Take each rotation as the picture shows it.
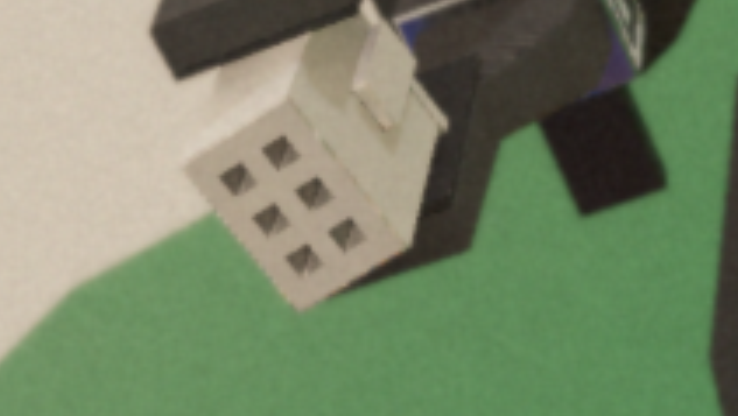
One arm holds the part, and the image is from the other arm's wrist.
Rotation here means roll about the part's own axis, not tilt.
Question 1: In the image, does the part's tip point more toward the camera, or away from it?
toward
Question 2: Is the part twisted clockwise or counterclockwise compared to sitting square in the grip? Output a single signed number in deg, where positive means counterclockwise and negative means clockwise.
12
